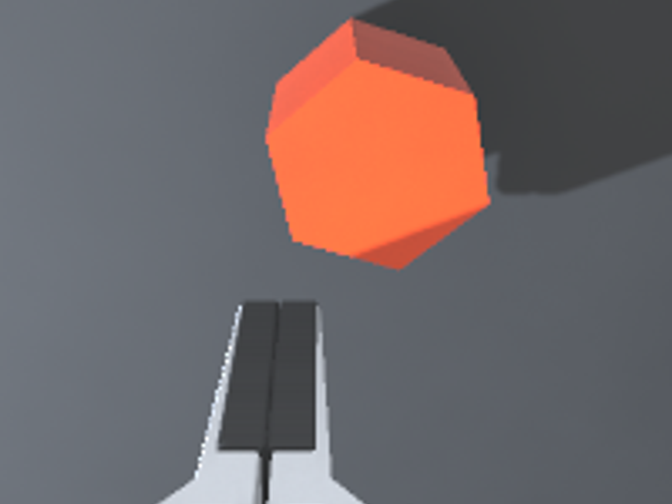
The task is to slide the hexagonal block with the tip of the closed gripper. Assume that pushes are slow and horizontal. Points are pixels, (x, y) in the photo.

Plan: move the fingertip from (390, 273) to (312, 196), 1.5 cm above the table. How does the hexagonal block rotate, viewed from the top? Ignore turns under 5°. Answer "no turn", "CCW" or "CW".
CW
